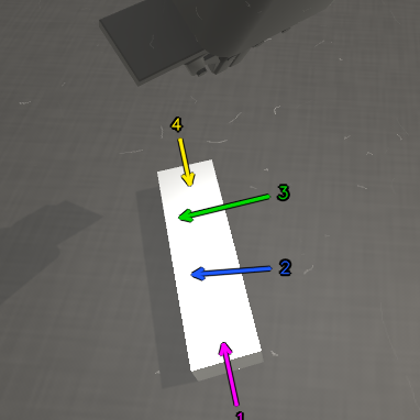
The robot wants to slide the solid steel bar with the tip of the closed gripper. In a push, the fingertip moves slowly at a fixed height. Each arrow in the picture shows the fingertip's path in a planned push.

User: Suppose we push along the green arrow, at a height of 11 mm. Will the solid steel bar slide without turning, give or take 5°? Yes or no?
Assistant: No
